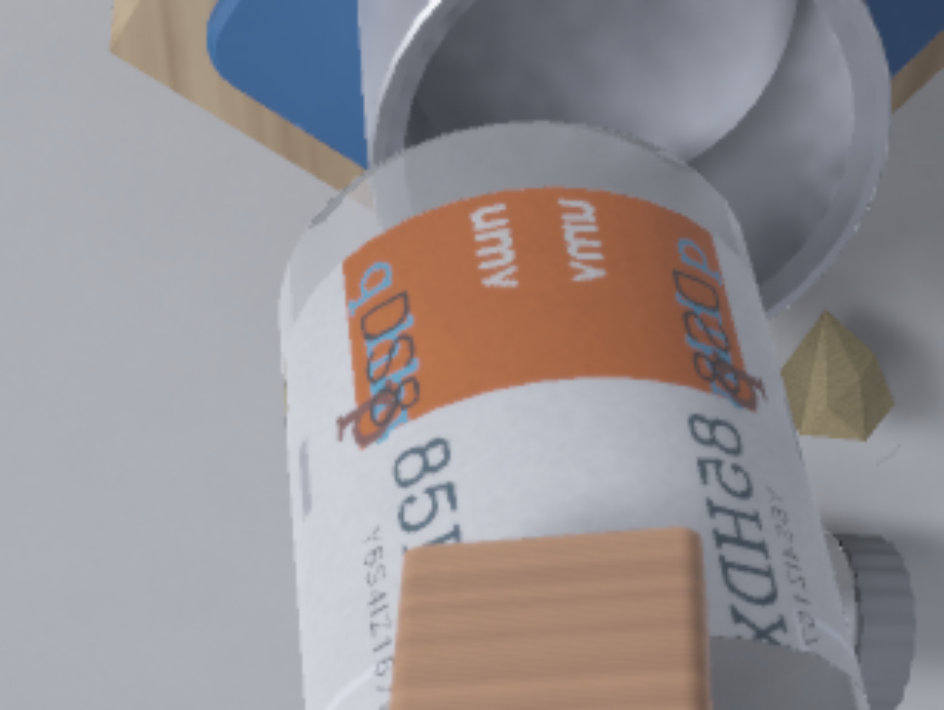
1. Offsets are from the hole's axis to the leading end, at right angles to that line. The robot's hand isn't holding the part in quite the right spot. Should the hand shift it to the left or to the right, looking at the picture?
It should shift it to the right.
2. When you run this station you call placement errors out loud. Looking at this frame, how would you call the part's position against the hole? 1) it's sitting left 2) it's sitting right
1
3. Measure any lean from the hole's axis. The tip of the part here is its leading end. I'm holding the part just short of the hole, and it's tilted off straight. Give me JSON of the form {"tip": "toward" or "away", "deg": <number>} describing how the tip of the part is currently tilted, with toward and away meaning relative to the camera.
{"tip": "toward", "deg": 6.1}
